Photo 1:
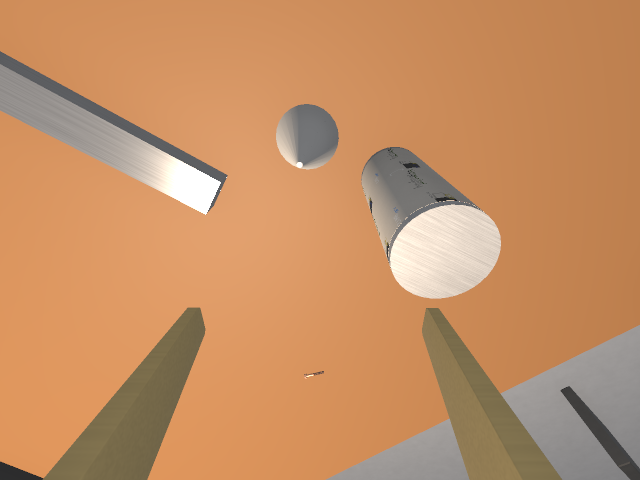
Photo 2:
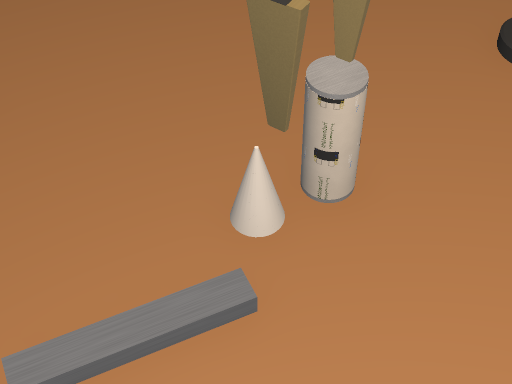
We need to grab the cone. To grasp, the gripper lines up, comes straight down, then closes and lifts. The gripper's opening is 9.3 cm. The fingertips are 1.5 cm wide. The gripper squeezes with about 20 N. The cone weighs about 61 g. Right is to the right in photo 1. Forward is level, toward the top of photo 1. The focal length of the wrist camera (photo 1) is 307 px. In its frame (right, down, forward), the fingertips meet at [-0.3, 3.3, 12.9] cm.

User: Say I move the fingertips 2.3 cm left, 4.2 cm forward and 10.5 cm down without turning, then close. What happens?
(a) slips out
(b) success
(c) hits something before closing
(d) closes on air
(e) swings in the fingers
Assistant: b
